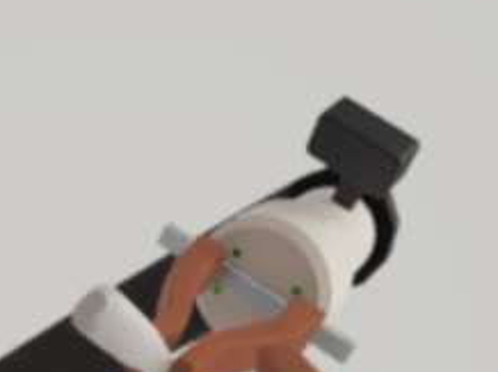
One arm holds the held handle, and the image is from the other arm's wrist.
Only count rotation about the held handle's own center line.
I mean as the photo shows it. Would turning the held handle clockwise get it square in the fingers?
No

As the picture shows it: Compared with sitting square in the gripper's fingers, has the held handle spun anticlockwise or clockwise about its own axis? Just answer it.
Clockwise

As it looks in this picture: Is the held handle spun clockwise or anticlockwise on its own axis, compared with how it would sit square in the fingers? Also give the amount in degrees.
13° clockwise
